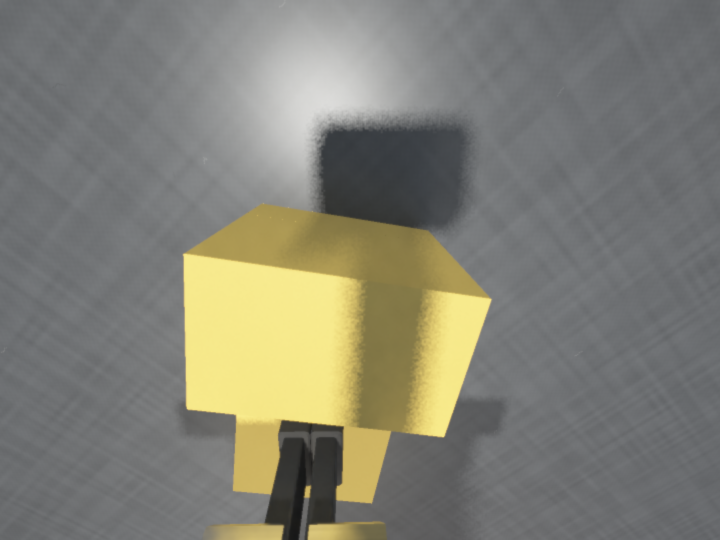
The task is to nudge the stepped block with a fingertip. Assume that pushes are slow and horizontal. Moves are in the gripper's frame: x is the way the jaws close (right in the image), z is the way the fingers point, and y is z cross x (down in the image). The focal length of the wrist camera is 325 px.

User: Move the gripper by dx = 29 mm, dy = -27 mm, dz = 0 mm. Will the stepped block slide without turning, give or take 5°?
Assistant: No
